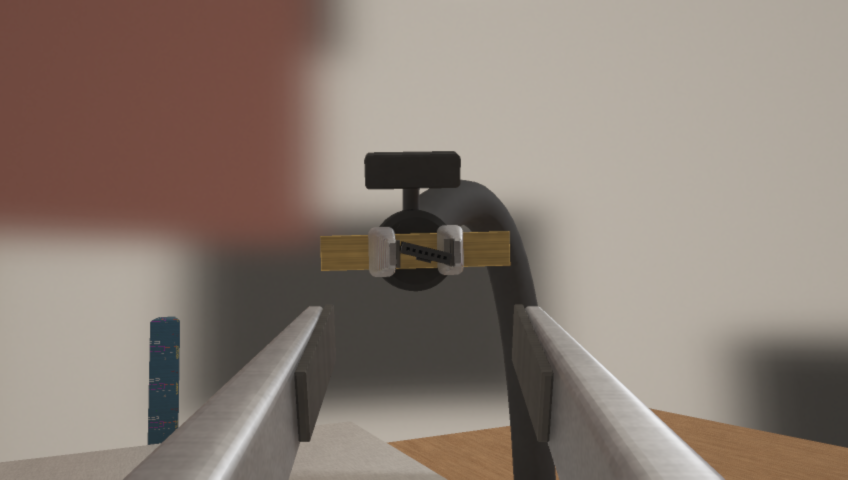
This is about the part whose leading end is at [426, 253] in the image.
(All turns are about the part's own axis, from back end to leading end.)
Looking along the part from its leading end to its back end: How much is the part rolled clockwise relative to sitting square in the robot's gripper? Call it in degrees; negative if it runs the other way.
15
